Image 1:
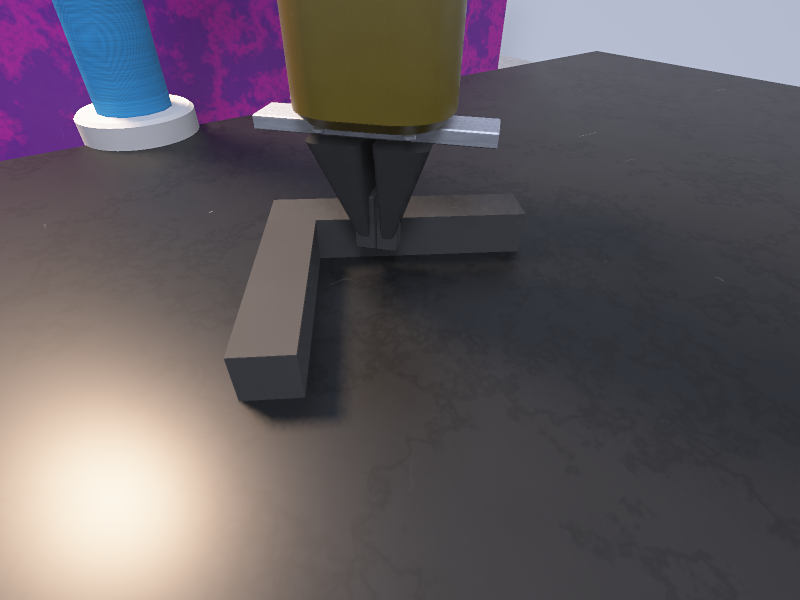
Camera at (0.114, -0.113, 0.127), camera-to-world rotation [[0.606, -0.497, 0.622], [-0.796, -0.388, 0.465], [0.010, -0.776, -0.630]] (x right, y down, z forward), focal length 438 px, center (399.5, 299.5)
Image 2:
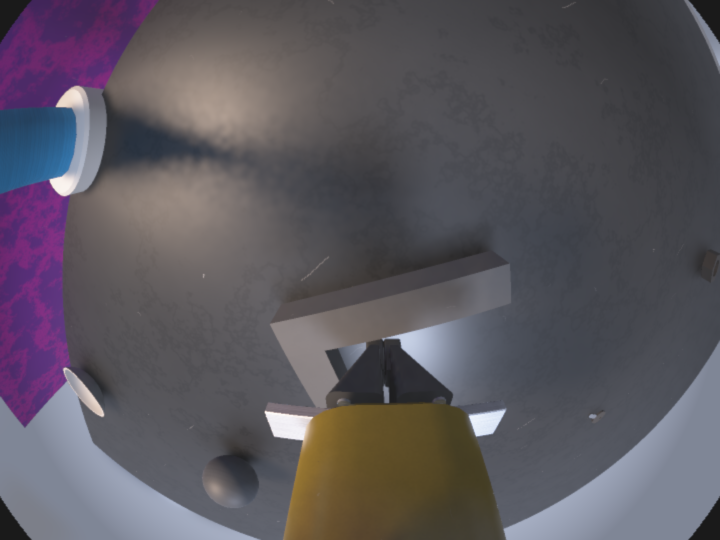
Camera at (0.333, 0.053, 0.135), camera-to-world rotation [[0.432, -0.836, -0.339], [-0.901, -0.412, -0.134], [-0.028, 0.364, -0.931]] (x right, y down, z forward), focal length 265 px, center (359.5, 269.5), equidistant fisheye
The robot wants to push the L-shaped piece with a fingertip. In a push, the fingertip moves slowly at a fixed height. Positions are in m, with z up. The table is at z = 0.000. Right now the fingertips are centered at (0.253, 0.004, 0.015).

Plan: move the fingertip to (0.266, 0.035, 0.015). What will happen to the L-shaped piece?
It slides, and turns counterclockwise by about 10° (seen from above).

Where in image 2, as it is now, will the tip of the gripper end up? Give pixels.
(340, 308)

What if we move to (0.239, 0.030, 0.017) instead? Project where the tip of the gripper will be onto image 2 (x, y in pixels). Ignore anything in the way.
(330, 349)
